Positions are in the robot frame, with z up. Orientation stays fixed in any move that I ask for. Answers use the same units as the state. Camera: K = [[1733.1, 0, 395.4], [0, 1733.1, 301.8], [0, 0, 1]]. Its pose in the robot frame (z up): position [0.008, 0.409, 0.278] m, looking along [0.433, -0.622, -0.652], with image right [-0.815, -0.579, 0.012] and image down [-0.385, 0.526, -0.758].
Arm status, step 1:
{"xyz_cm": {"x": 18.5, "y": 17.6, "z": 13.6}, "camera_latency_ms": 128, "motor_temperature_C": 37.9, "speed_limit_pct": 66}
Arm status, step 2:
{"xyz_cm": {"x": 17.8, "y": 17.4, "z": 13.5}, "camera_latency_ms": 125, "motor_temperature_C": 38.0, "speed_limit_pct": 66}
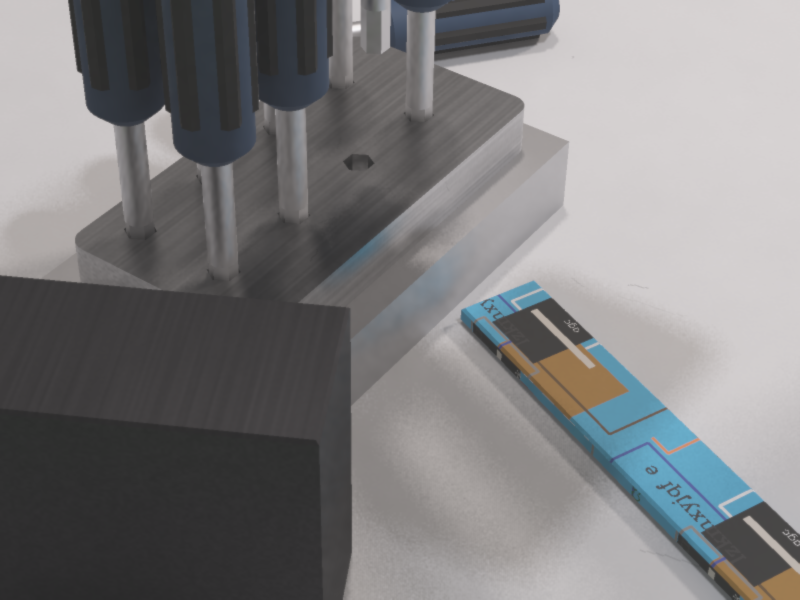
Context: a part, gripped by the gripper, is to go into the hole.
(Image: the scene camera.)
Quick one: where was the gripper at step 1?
{"x": 18.5, "y": 17.6, "z": 13.6}
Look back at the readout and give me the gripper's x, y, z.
{"x": 17.8, "y": 17.4, "z": 13.5}
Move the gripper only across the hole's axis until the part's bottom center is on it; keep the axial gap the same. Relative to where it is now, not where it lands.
{"x": 0.4, "y": 0.0, "z": 0.0}
